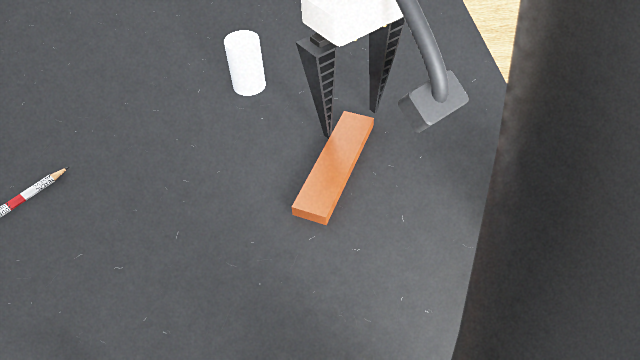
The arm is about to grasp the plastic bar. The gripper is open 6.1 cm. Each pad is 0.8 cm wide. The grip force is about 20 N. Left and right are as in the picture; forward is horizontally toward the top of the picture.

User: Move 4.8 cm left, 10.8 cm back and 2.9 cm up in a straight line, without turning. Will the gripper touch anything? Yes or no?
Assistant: Yes
